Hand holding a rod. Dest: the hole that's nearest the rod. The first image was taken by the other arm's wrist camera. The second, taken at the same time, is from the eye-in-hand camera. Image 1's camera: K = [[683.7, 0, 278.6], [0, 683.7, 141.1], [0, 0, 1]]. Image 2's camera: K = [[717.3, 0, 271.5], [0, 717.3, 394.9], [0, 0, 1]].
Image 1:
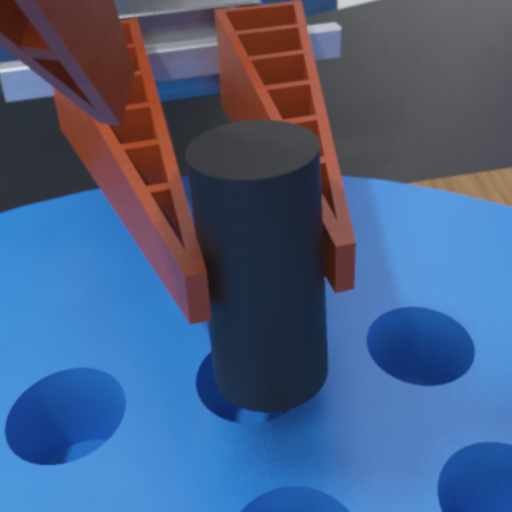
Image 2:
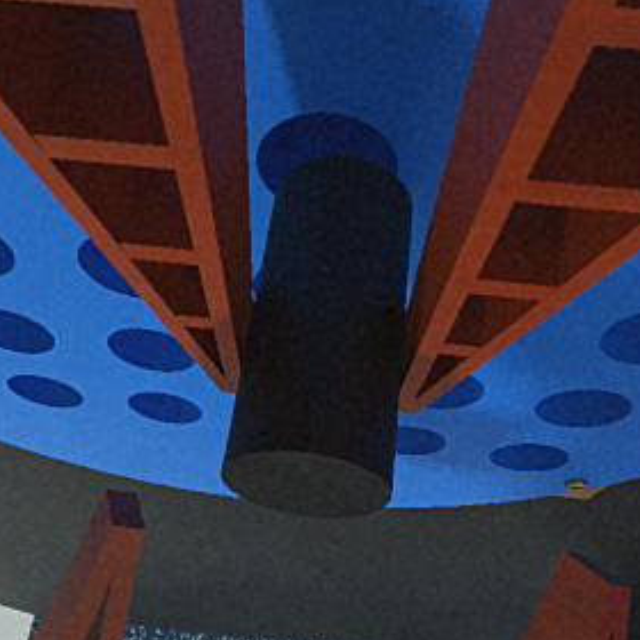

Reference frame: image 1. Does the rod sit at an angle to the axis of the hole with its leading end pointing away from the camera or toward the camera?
toward
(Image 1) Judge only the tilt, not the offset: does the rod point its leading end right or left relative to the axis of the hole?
right
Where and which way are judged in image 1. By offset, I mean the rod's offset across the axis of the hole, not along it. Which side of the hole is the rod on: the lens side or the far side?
the lens side
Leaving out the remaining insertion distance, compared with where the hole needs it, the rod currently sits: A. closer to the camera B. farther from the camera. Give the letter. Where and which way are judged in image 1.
A
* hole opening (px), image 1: [251, 376]
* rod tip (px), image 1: [271, 367]
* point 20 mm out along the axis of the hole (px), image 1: [246, 299]
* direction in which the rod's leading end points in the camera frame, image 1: [0.06, 0.90, 0.43]
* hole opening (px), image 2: [326, 167]
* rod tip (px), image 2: [342, 209]
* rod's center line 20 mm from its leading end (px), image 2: [328, 313]
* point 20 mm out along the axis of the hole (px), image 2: [312, 274]
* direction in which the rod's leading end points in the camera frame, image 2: [0.15, -0.87, 0.47]
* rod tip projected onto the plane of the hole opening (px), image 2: [345, 185]
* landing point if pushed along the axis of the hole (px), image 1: [272, 386]
